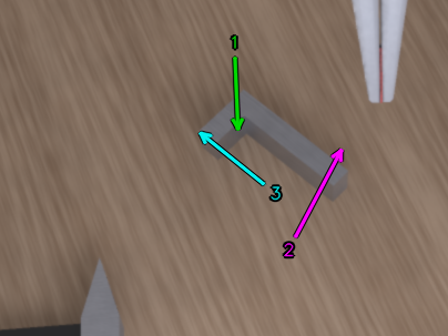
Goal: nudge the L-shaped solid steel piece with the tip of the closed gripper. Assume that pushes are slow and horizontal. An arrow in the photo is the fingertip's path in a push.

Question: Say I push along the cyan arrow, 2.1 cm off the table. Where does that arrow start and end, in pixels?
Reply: From [263, 183] to [200, 133]

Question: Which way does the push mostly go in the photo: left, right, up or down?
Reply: left

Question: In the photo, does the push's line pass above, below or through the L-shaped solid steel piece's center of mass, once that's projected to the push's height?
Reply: Below it

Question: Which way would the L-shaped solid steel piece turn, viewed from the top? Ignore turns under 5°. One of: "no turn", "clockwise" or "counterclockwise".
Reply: clockwise
